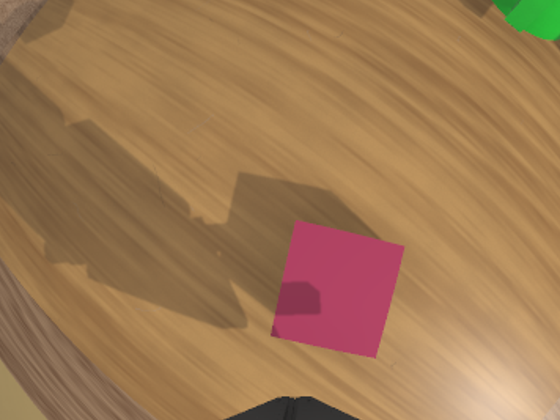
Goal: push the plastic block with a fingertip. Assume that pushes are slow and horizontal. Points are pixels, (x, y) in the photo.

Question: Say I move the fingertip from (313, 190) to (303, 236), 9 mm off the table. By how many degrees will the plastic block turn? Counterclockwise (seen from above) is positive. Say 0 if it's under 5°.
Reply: 15

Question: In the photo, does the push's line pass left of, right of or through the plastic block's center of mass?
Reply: Left of it

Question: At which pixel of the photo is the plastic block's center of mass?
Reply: (334, 286)

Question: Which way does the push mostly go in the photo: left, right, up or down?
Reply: down
